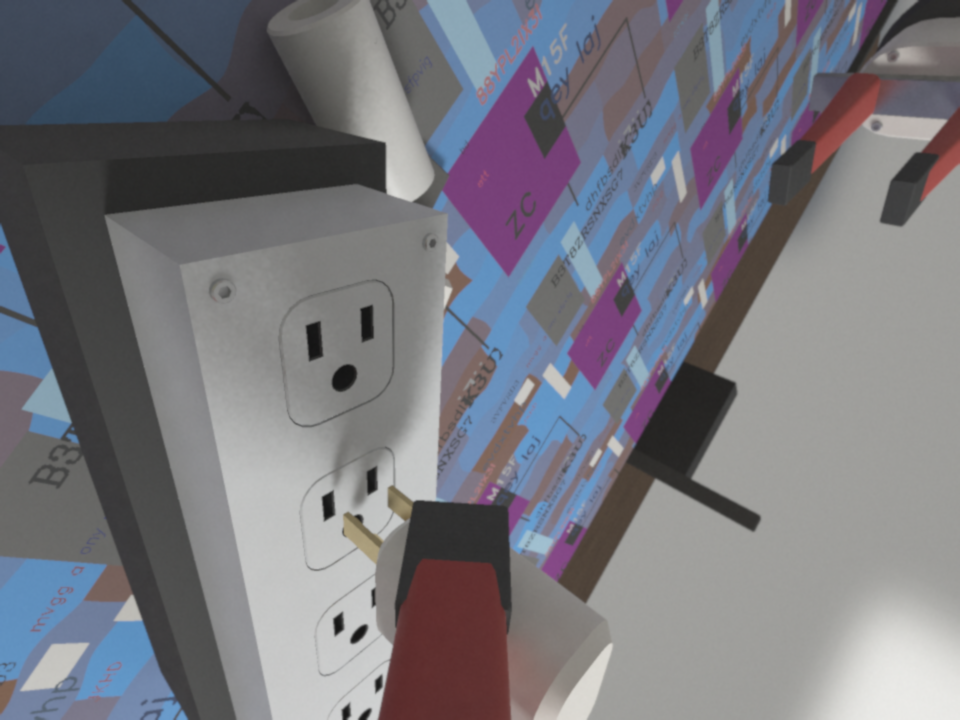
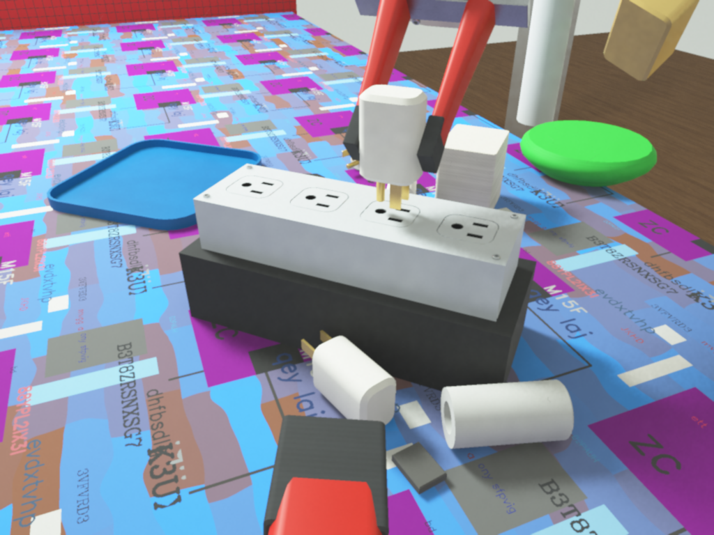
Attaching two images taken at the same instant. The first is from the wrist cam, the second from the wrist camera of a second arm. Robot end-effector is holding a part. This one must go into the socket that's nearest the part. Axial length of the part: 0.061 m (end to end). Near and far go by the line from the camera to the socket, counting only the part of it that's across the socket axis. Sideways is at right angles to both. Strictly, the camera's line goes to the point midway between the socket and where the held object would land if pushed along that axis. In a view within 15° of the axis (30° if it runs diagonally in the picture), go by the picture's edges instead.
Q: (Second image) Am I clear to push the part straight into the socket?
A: Yes. It's lined up and straight, so push it straight in.
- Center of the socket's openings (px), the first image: (352, 508)
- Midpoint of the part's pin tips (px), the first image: (368, 523)
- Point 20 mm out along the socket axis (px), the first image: (404, 555)
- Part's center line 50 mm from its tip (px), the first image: (530, 669)
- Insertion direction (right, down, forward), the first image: [-0.74, -0.37, 0.57]
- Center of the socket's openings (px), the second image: (390, 213)
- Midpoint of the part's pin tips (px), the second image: (390, 202)
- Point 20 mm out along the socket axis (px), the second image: (391, 179)
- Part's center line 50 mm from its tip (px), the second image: (392, 112)
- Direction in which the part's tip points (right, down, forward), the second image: [0.01, 0.84, 0.54]
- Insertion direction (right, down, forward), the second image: [0.00, 0.84, 0.54]
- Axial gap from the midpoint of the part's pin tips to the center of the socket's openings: 6.5 mm
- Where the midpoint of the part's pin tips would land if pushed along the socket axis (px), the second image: (390, 213)
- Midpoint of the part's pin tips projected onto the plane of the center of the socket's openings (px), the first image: (352, 509)
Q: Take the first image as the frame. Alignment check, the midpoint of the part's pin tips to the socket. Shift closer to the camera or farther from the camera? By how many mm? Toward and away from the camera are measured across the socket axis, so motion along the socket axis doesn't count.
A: Closer, 0.2 mm
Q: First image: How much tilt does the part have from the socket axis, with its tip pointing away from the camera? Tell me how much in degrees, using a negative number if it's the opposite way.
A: 0
